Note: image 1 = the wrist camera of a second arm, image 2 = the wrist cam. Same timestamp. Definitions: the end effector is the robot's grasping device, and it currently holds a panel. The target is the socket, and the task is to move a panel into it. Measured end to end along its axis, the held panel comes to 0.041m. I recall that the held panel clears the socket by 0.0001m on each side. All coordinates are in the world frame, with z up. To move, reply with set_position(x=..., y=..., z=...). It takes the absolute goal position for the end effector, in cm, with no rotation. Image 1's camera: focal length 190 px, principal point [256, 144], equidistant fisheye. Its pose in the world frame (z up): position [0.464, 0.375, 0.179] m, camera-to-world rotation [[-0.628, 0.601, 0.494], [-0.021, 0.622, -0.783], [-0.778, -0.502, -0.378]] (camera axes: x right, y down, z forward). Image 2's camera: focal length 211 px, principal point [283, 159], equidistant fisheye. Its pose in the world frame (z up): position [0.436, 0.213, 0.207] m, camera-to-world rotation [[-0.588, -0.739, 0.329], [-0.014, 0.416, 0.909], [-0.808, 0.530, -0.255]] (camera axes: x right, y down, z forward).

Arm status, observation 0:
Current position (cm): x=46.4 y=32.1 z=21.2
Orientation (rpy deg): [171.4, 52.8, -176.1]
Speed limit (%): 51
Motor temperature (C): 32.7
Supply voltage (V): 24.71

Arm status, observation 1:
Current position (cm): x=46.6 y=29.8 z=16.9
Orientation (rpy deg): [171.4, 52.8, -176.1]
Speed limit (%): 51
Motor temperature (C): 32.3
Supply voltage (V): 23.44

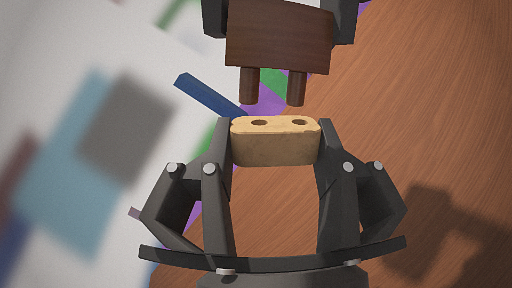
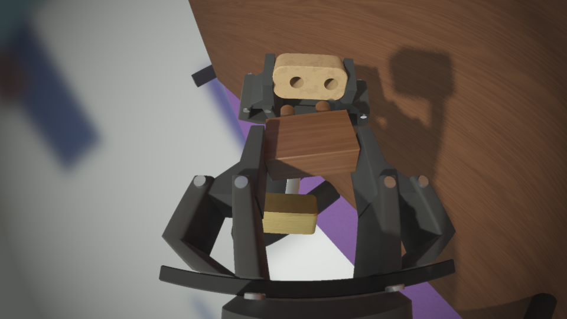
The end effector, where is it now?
x=46.6 y=29.8 z=16.9
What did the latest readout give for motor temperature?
32.3 C
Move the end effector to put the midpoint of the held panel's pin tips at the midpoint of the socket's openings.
set_position(x=47.3, y=29.1, z=15.7)
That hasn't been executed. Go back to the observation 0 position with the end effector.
set_position(x=46.4, y=32.1, z=21.2)
